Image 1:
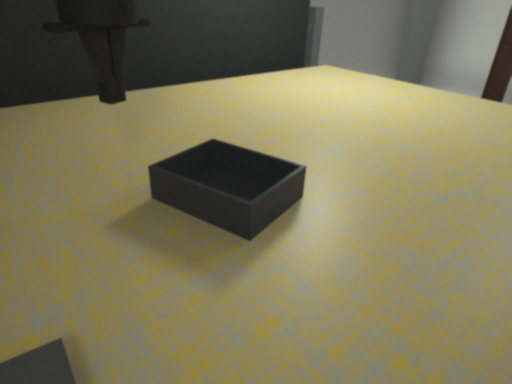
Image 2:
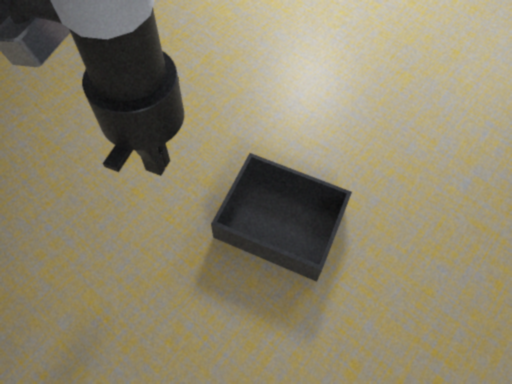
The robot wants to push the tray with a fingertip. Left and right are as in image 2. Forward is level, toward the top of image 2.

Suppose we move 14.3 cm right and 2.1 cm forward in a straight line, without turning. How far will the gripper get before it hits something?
All the way
